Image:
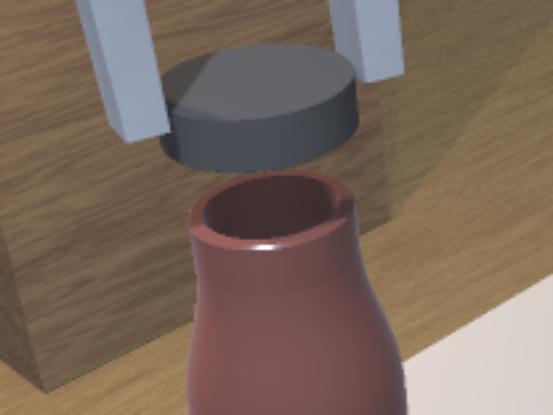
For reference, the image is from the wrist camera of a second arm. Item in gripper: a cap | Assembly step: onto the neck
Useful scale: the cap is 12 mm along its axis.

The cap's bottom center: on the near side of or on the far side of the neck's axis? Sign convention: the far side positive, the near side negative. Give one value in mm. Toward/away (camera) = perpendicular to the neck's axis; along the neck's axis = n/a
0.0
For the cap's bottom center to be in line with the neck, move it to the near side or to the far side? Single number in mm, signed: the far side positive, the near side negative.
0.0
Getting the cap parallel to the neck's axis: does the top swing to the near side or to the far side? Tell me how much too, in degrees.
near side, 0.1°
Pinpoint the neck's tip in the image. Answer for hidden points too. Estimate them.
(271, 206)
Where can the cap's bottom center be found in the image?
(260, 129)
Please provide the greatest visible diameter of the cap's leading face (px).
199 px
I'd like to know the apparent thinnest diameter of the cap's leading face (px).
79 px
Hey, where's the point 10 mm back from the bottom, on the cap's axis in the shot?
(254, 86)
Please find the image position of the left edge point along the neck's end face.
(190, 217)
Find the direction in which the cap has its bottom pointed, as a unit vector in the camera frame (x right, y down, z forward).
[0.07, 0.87, 0.49]
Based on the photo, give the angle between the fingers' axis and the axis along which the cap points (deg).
6.7°
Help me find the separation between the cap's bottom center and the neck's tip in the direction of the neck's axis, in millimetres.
18.4 mm
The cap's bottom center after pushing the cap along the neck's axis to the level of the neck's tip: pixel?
(270, 206)
